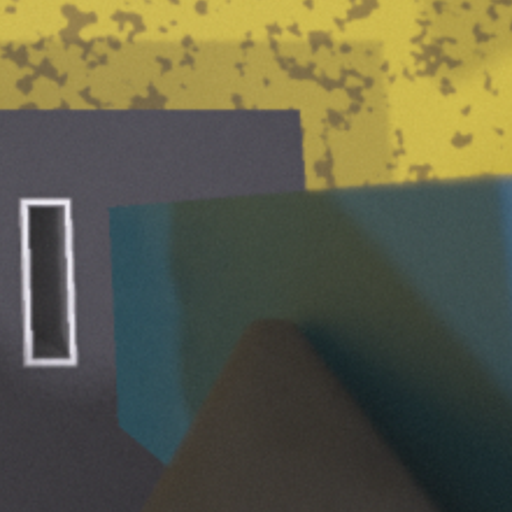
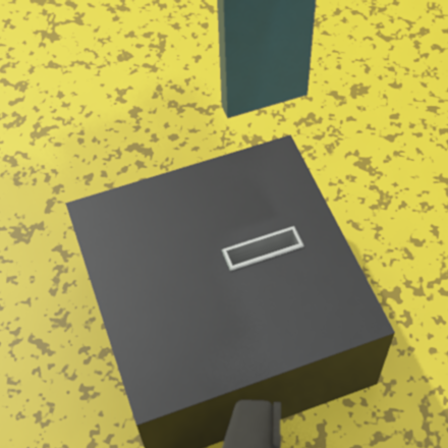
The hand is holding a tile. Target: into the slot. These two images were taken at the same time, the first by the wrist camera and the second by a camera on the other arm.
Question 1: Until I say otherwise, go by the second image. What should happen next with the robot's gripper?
It's lined up and straight, so guide it straight in.
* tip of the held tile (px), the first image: (134, 313)
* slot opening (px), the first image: (48, 280)
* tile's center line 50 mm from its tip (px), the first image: (270, 360)
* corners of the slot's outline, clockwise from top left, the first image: (27, 205), (65, 205), (70, 359), (31, 359)
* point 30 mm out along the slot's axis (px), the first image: (75, 289)
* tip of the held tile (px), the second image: (264, 101)
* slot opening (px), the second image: (262, 247)
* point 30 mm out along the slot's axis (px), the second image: (264, 196)
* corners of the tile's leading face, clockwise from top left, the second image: (221, 106), (301, 83), (307, 95), (227, 119)
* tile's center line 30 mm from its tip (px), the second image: (266, 13)
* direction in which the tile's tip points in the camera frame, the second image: [0.01, 0.53, 0.85]
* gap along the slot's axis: 73.7 mm
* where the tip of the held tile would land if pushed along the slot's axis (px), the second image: (261, 247)
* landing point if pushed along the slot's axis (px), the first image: (48, 283)
